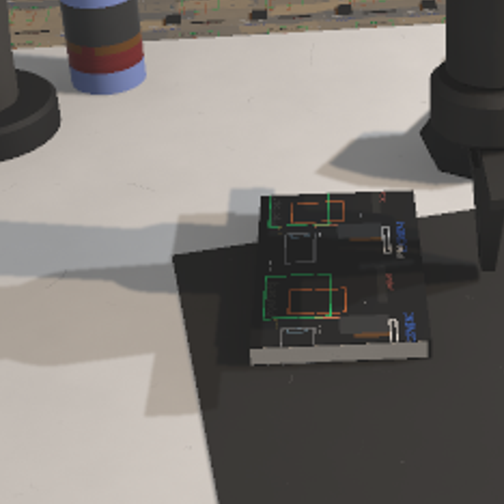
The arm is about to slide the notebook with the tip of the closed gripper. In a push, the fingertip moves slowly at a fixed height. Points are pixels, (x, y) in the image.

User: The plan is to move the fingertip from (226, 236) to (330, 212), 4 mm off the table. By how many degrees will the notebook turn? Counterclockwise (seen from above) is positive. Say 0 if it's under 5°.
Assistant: -26
